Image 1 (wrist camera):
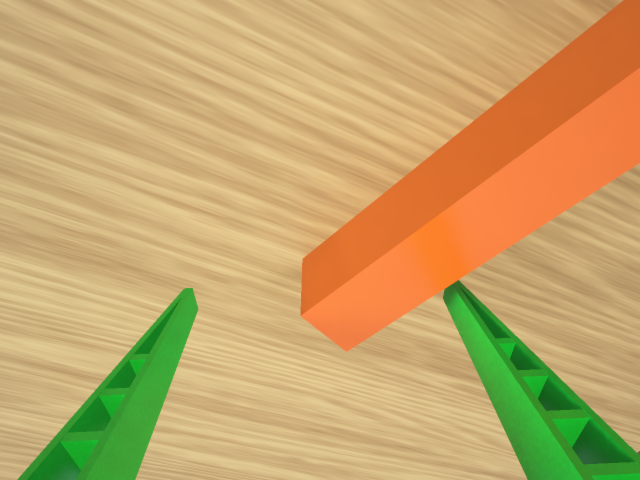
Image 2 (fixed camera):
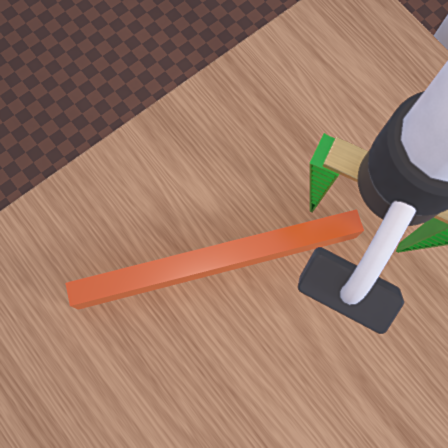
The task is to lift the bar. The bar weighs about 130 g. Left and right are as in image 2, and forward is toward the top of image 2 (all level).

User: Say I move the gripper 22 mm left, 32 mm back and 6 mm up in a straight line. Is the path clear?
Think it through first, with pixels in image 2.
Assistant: Path of the gripper's tip: (355, 227) to (334, 262)
Height above the table: 14 mm to 20 mm
After 15 mm, a finger hits the bar at (306, 222).
Answer: No.
